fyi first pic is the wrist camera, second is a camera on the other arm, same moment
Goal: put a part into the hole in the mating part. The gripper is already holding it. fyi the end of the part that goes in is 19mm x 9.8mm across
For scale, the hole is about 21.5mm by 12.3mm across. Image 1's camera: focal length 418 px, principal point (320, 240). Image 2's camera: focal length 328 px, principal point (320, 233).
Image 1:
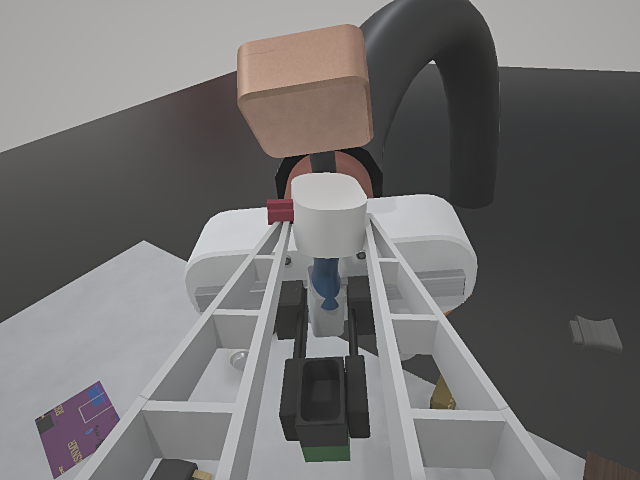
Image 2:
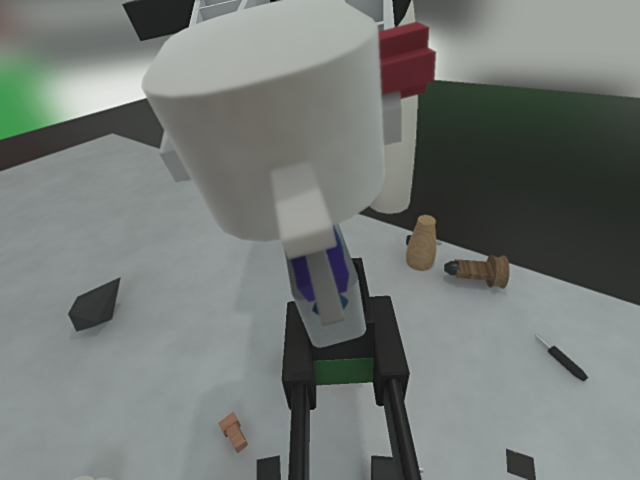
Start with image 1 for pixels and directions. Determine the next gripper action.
Tilt the part's back end 8° left and 10° closer to the camera, pivoting on its leading end. Twist it 9° clockwise, as seen from its back end. Move the part 5 mm left and 17 mm closer to the camera. Then slide it straight in.

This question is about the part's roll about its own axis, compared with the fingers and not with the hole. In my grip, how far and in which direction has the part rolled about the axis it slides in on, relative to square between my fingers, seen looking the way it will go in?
9° counterclockwise

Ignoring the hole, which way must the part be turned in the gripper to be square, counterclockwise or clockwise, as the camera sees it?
It must be turned clockwise in the gripper.
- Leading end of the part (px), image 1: (324, 318)
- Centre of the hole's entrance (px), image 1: (320, 388)
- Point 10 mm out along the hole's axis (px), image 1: (317, 370)
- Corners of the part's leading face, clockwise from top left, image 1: (307, 303), (334, 301), (343, 335), (313, 338)
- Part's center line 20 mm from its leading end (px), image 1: (325, 267)
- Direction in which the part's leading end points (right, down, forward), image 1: [-0.01, 0.88, 0.47]
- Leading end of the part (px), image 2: (329, 300)
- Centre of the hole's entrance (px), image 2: (338, 286)
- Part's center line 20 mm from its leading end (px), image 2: (308, 224)
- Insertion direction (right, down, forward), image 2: [0.06, 0.83, 0.55]
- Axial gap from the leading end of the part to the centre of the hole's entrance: 13 mm
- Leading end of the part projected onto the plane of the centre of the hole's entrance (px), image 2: (332, 343)
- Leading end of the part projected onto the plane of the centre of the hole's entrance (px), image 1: (328, 343)

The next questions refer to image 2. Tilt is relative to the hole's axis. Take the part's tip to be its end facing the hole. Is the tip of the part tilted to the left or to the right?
The tip is tilted to the right.
